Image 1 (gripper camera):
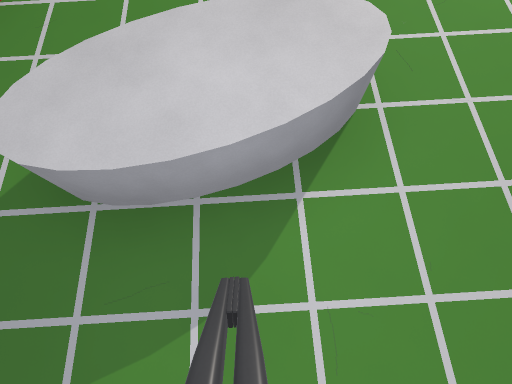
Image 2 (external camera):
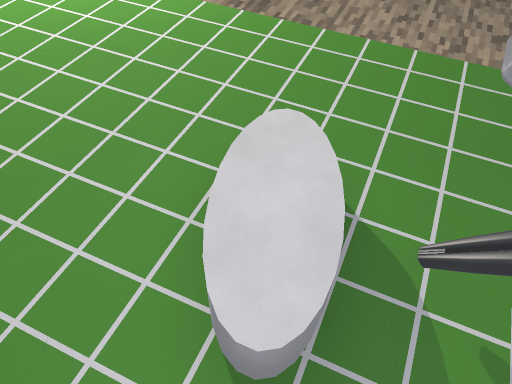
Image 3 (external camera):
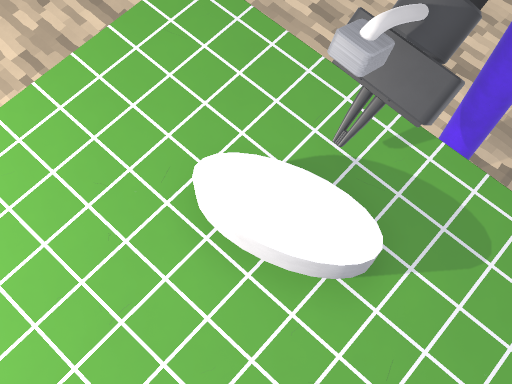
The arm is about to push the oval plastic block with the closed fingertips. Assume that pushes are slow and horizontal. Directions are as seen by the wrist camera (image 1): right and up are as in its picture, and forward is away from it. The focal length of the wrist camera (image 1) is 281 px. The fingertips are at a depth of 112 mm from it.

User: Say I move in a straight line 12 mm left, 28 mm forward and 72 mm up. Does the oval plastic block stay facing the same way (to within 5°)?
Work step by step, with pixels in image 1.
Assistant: The push goes from (235, 284) to (215, 121).
In image 1, it goes mostly up.
The center of mass is at (209, 99).
The push's line passes through the center of mass.
Pushing up, through the center of mass, slides it with almost no turn.
Answer: Yes.
